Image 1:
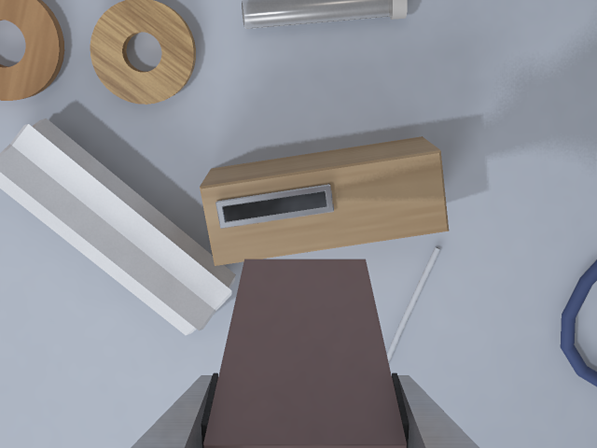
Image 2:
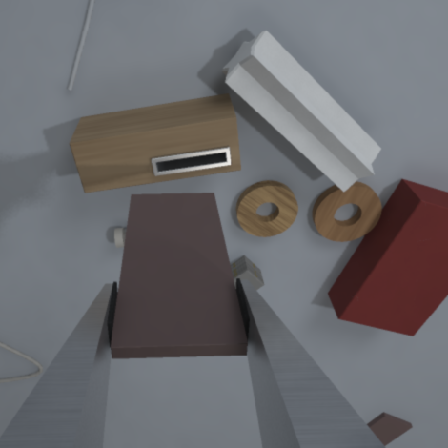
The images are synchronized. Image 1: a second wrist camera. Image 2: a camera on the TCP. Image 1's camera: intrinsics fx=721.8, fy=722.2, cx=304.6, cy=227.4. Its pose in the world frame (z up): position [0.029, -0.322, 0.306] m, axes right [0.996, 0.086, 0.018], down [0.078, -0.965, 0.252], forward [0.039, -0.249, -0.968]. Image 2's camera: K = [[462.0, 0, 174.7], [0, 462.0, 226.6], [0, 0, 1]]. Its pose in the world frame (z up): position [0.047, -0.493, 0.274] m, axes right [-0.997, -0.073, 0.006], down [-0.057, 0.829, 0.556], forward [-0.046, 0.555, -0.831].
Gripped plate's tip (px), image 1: [305, 265]
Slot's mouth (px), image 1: [275, 206]
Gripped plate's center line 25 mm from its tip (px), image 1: [305, 299]
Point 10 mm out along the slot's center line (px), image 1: [274, 213]
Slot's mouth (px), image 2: [191, 162]
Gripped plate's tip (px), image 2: [172, 197]
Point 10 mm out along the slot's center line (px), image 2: [192, 170]
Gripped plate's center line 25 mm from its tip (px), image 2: [173, 225]
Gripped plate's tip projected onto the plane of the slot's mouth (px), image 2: [172, 150]
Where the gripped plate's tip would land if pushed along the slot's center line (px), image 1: [302, 225]
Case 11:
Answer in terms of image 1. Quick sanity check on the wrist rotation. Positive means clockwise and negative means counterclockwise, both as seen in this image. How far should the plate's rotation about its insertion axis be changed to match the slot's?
-8°
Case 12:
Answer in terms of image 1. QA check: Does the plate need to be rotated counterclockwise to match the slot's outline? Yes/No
Yes
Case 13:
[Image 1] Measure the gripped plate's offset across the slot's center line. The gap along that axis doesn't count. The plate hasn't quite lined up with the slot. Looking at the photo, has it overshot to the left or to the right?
It has overshot to the right.
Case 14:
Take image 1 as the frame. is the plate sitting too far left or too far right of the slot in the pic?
too far right
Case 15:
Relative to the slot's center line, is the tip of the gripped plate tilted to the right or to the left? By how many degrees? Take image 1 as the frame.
Right, 1°
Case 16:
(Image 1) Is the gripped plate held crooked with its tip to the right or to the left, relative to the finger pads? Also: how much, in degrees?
0°
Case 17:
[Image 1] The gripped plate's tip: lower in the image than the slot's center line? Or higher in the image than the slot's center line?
Lower
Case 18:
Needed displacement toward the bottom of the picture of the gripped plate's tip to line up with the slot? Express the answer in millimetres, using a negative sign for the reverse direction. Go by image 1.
-7
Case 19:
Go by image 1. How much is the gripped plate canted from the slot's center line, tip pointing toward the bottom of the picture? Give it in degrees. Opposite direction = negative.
-4
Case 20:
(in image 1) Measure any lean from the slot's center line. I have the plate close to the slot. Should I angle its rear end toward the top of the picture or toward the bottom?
Top
